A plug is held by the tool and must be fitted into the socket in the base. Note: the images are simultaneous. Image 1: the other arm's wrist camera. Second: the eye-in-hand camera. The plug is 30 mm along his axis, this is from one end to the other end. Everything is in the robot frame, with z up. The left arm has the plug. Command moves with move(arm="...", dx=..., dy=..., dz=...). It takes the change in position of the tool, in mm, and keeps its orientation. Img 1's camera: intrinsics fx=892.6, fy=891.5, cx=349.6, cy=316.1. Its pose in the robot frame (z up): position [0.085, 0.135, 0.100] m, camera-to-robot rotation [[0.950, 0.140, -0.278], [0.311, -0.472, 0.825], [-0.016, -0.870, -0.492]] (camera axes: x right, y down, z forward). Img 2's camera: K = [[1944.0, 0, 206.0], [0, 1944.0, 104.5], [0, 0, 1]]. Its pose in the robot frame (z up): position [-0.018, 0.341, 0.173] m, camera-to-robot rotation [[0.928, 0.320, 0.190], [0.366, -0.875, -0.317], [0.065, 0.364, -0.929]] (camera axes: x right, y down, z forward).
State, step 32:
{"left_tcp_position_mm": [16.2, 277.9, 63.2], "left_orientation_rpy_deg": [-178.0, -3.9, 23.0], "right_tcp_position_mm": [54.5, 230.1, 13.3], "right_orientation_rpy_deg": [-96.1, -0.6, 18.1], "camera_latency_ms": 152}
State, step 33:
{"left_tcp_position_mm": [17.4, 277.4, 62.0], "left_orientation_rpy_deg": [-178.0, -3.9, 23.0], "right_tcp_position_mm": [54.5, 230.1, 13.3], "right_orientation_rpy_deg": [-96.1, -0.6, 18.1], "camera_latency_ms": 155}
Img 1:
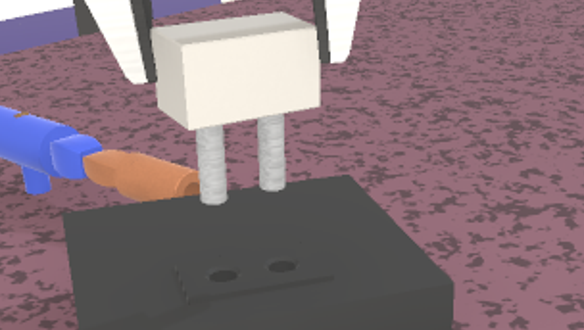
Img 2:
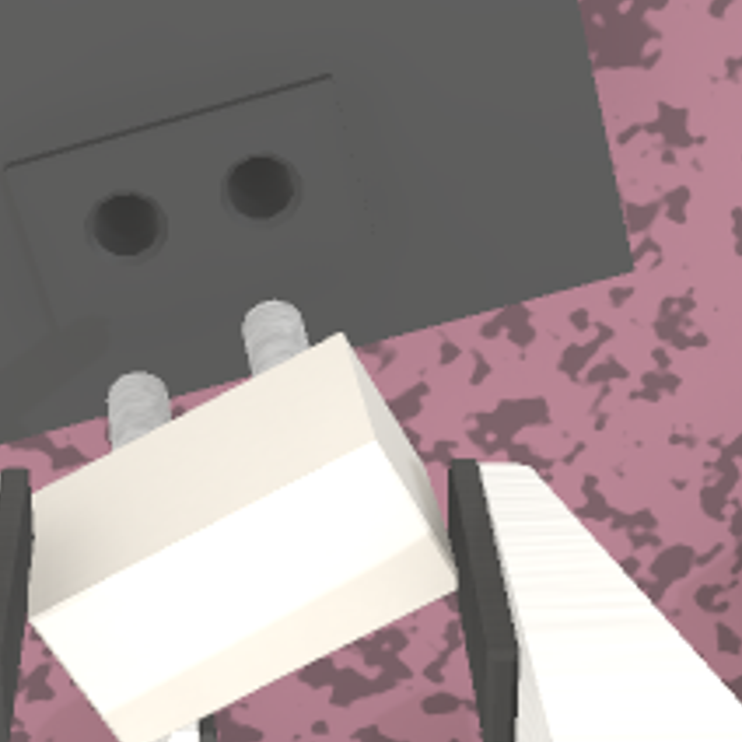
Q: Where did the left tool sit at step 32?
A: [16.2, 277.9, 63.2]

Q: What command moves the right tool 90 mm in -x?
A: move(arm="right", dx=-90.0, dy=0.0, dz=0.0)
